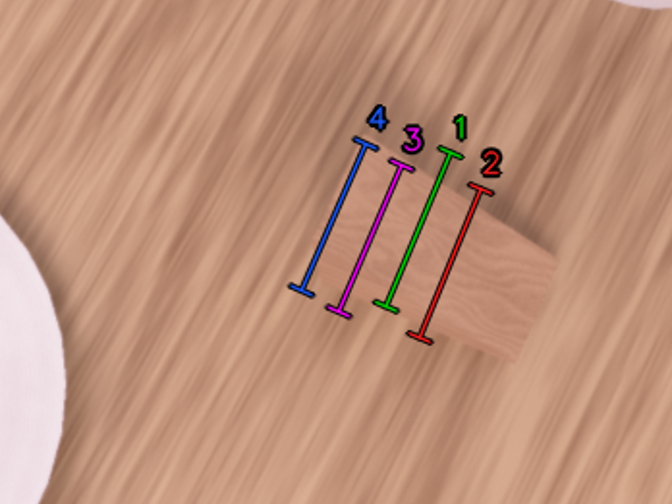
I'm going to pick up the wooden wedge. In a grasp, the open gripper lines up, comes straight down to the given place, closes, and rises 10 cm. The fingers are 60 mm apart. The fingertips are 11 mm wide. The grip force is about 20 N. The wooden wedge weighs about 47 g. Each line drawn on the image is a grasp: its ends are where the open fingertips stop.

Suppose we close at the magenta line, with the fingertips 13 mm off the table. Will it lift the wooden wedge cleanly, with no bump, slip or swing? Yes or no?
Yes
